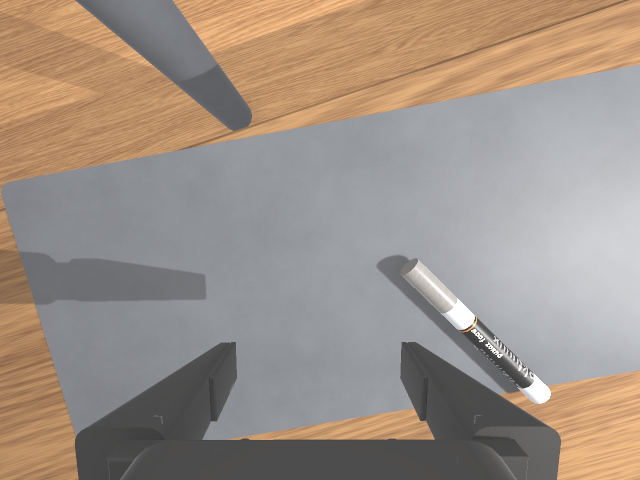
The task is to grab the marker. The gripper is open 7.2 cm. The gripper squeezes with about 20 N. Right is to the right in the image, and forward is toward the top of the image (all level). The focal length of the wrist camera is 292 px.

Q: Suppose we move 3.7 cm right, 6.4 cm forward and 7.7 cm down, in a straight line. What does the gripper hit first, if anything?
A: Nothing

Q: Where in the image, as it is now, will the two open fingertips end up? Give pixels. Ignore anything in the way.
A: [320, 210] and [427, 210]

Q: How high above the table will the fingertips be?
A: 1.3 cm
